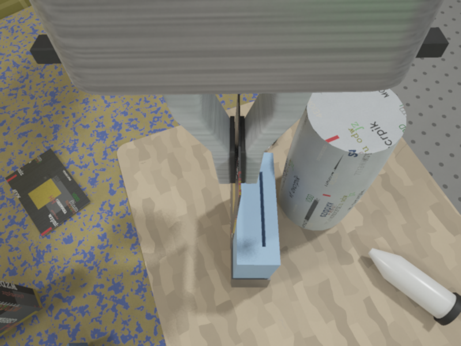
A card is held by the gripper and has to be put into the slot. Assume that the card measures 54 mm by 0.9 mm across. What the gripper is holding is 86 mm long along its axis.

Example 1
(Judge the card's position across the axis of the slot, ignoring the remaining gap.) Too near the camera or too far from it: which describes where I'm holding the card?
Too near the camera.
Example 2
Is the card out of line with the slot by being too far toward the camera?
Yes
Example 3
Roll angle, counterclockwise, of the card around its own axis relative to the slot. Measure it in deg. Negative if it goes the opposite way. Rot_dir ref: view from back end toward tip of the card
0
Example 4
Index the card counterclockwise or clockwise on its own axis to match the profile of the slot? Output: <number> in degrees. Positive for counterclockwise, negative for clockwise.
0
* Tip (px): (230, 208)
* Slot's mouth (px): (262, 207)
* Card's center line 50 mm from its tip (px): (235, 174)
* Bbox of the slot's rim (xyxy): [259, 171, 265, 246]
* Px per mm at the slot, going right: 1.4
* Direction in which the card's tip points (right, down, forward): [-0.04, 0.46, 0.89]
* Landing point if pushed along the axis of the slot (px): (230, 213)
